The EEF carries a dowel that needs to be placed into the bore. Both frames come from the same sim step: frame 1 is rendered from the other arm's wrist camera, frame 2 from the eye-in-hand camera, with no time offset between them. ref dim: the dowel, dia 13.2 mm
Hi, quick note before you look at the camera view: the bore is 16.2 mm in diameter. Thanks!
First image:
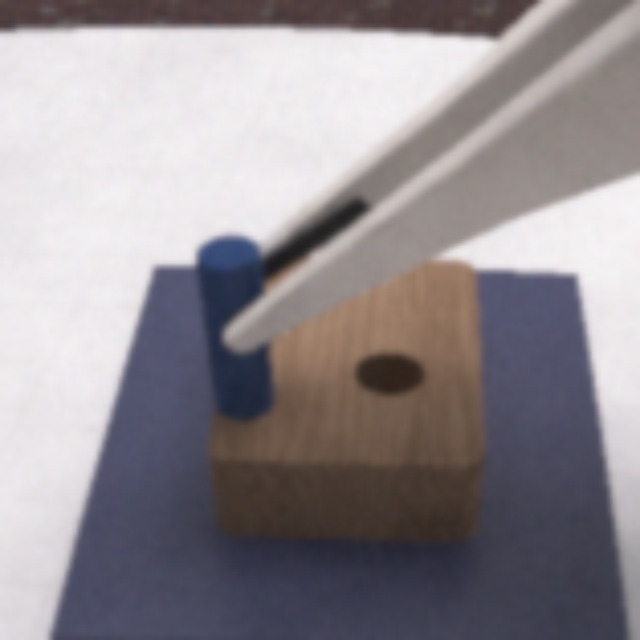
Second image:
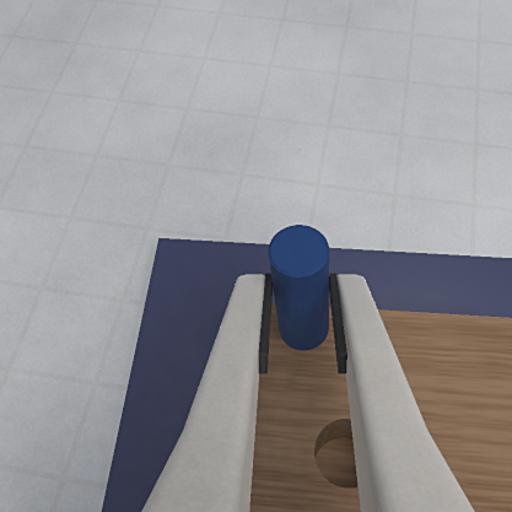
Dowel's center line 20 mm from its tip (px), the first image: (237, 330)
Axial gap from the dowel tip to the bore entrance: 0 mm

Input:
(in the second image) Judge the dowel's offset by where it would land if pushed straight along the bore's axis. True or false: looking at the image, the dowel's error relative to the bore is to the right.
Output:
False

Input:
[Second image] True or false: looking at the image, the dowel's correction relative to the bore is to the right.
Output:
True
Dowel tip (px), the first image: (245, 403)

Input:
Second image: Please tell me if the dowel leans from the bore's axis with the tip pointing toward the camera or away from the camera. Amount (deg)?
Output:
1.3 degrees toward

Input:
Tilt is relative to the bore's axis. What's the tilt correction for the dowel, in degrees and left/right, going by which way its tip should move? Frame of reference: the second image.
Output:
1.9° left

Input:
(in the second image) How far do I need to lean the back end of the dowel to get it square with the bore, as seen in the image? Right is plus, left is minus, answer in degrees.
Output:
1.9°
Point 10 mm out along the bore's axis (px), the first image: (389, 337)
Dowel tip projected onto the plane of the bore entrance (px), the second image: (303, 328)

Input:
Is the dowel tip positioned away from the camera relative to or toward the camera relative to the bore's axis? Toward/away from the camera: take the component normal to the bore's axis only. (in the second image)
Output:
Away
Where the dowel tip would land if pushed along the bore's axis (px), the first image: (245, 404)
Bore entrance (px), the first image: (389, 373)
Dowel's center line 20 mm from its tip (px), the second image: (301, 292)

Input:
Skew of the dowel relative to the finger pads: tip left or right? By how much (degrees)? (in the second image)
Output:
2.4 degrees right
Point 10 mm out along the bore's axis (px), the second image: (350, 441)
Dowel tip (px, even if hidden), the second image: (303, 327)
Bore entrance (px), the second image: (348, 452)

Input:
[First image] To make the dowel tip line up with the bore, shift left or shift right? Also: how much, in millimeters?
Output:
32 mm right

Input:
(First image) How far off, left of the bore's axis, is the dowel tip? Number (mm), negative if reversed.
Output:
32
